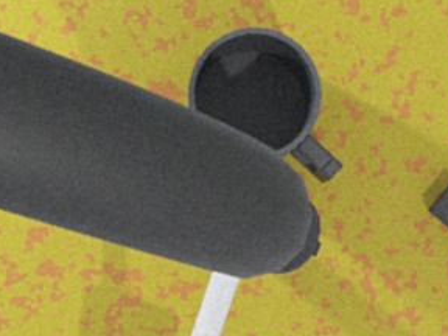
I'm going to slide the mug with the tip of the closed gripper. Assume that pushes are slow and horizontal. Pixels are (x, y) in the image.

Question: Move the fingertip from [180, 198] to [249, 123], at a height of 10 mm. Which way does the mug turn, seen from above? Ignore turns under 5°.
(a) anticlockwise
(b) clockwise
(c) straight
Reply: c
